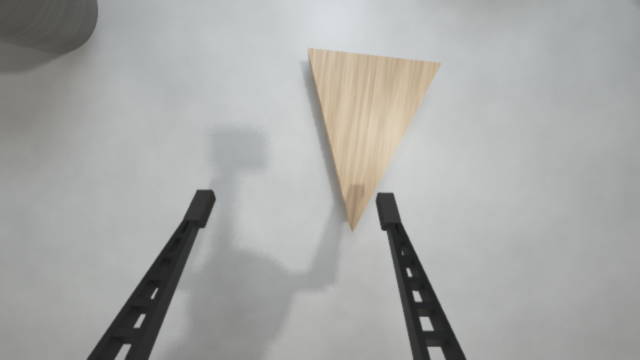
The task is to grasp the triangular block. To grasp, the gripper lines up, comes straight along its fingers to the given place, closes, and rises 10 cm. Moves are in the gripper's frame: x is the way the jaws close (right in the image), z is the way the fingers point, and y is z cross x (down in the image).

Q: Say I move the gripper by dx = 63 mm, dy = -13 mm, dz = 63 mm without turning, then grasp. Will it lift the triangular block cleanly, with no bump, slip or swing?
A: No

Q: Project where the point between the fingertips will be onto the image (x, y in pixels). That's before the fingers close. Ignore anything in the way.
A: (401, 110)

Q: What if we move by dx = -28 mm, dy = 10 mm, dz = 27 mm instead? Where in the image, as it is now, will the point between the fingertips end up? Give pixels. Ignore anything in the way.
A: (252, 173)

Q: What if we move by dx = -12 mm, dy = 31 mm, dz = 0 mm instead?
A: (277, 233)

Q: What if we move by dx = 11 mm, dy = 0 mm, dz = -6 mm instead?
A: (318, 205)

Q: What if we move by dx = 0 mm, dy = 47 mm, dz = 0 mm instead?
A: (299, 249)

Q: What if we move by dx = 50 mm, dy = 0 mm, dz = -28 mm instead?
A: (412, 245)

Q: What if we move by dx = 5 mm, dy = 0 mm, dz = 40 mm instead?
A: (309, 146)

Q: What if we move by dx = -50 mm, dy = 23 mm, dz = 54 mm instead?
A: (229, 161)
